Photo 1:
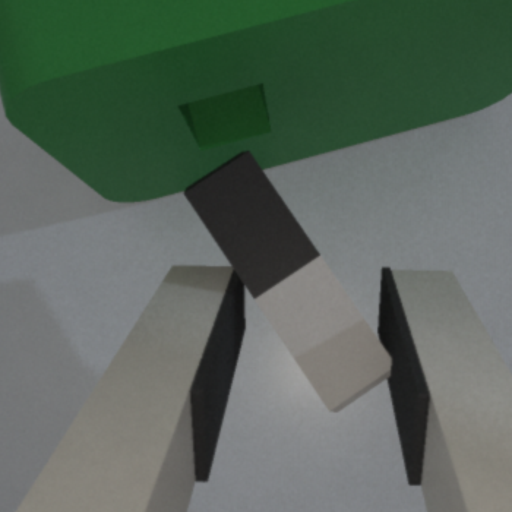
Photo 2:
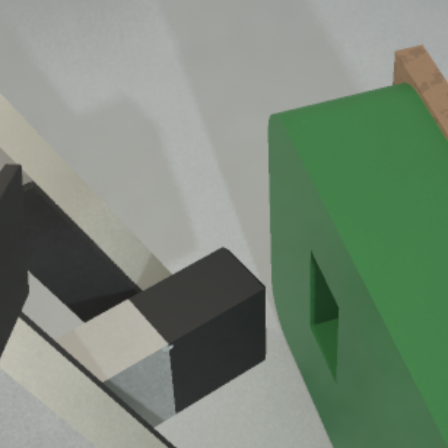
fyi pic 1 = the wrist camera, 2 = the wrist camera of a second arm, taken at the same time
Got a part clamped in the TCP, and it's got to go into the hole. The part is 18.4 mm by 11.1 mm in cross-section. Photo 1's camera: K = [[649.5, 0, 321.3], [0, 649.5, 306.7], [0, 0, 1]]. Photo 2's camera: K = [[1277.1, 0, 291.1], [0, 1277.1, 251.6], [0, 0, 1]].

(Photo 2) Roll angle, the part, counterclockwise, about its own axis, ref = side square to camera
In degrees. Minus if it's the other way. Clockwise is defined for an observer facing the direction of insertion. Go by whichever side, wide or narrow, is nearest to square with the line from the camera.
+34
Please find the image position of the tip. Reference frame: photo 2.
(248, 302)
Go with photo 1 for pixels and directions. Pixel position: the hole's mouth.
(229, 120)
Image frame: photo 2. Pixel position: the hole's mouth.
(323, 317)
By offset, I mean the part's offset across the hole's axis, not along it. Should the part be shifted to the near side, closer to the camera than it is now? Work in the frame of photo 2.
No
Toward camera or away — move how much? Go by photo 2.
2 mm away from the camera.
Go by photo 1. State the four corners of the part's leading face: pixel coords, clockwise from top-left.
(186, 187), (242, 151), (253, 185), (206, 215)
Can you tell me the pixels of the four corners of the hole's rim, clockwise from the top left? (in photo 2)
(310, 249), (338, 307), (336, 383), (309, 326)
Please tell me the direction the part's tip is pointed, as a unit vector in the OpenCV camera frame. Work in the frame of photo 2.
[0.79, -0.45, 0.41]
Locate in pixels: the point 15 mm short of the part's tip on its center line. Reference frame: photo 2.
(172, 346)
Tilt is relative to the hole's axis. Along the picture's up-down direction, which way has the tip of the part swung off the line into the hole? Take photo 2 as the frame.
Upward
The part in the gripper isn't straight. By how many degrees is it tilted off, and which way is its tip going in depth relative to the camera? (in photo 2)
12°, tip away from the camera
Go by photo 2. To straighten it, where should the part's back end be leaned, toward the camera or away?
It should be leaned away from the camera.
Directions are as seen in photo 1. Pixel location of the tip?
(222, 186)
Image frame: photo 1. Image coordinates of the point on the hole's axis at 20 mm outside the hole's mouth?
(261, 236)
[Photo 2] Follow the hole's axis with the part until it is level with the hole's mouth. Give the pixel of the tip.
(316, 283)
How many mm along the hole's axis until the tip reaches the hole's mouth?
12 mm
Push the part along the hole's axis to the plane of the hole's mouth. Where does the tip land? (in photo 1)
(203, 114)
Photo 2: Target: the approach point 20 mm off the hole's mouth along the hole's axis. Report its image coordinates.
(208, 349)
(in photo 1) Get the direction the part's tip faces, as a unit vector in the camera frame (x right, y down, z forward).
[-0.56, -0.82, 0.08]
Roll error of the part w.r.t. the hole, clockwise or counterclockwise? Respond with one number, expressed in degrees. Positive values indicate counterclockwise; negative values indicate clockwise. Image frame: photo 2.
0
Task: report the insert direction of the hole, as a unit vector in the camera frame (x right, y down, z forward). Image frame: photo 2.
[0.94, -0.25, 0.22]
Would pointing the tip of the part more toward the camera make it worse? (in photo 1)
No
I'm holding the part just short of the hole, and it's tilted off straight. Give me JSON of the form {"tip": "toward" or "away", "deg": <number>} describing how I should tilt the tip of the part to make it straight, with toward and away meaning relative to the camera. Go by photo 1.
{"tip": "toward", "deg": 2}
